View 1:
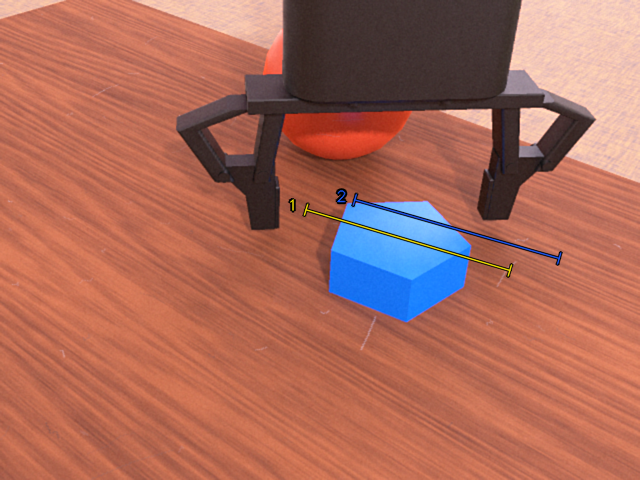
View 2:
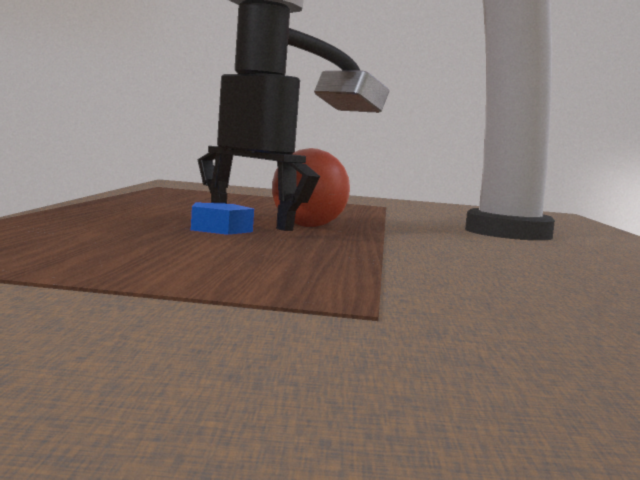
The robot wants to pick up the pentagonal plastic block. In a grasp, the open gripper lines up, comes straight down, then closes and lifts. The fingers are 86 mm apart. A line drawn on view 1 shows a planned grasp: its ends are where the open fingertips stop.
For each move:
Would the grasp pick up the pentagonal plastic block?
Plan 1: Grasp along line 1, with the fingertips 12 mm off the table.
Yes
